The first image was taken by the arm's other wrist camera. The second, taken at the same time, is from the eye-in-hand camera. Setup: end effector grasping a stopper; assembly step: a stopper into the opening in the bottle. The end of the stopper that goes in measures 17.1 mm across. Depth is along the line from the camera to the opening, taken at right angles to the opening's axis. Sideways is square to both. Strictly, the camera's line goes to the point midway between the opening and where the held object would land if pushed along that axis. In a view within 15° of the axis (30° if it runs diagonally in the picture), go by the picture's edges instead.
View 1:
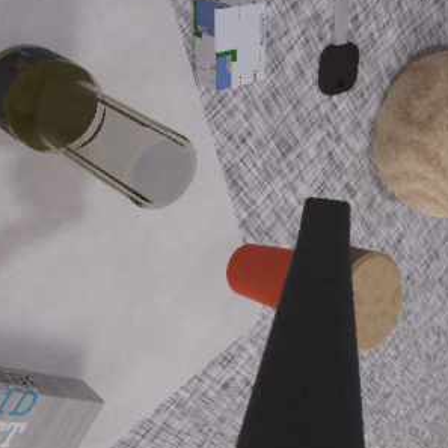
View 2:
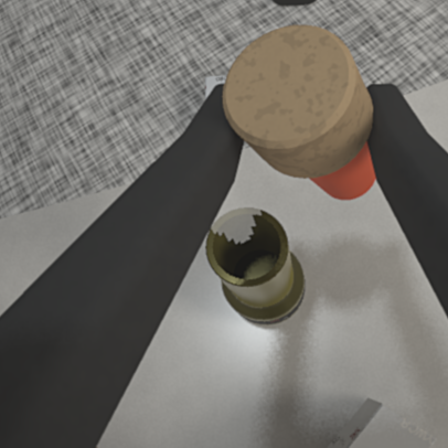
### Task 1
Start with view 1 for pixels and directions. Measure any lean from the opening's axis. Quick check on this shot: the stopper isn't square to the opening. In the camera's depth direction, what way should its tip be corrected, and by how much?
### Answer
Toward the camera, 11°
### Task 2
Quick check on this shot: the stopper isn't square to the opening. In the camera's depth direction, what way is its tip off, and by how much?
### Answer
Away from the camera, 11°
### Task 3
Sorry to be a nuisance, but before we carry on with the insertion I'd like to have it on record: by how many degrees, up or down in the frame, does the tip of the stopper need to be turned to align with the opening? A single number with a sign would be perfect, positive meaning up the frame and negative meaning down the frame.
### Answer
+12°
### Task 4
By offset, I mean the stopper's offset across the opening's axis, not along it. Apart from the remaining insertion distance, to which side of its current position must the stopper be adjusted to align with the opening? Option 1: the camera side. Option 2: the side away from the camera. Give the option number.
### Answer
1
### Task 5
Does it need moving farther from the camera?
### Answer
No.
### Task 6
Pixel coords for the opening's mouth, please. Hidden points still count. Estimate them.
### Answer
[162, 171]
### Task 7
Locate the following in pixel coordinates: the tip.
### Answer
[247, 269]
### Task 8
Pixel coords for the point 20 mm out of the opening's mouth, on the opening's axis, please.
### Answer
[210, 200]
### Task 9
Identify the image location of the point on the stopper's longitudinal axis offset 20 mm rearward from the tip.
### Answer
[296, 282]
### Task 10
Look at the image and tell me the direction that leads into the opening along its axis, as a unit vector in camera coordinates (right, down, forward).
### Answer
[-0.75, -0.37, 0.55]
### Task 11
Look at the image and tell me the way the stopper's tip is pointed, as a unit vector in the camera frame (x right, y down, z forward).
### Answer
[-0.75, -0.10, 0.65]
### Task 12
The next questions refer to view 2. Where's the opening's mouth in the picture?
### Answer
[246, 246]
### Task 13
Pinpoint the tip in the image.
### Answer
[347, 171]
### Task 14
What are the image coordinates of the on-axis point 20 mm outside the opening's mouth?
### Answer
[237, 227]
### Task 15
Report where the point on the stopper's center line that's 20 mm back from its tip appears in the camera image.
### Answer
[325, 139]
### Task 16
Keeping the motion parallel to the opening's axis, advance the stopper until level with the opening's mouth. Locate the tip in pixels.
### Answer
[343, 196]
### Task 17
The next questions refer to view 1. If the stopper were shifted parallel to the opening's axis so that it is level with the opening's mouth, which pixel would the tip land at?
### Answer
[203, 240]
